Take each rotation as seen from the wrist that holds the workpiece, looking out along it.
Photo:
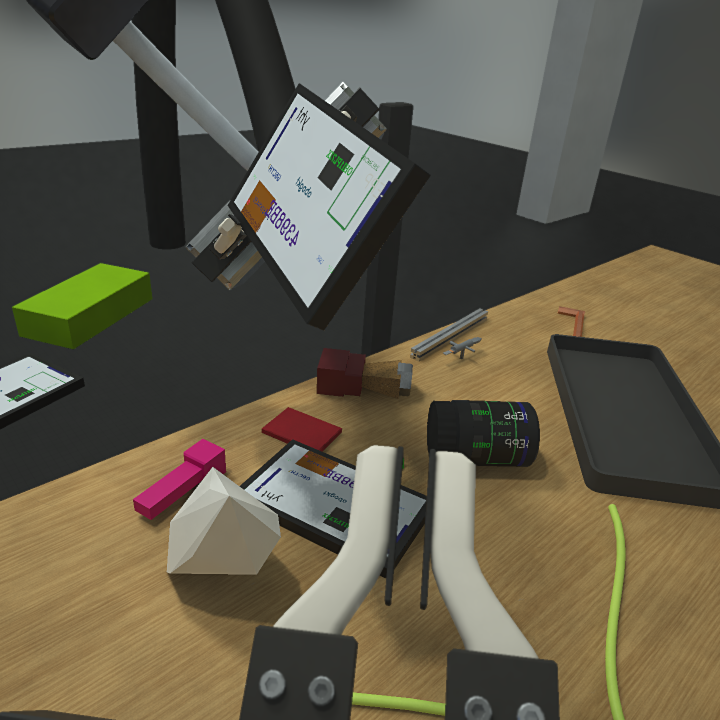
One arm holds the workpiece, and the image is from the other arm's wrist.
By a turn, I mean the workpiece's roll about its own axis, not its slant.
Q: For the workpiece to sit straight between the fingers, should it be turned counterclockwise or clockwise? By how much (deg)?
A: counterclockwise, 15°
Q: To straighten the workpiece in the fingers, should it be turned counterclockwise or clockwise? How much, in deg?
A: counterclockwise, 15°
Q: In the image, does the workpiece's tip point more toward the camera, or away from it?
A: toward
